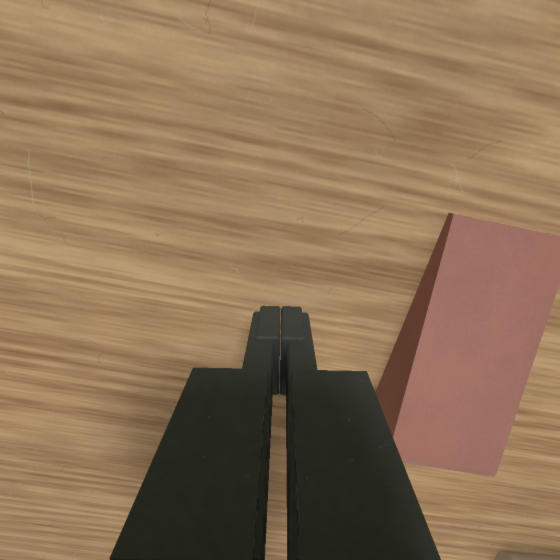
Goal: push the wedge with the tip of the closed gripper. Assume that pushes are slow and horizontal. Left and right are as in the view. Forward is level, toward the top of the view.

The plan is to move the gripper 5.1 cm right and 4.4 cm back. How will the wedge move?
It slides, and turns counterclockwise by about 25° (seen from above).
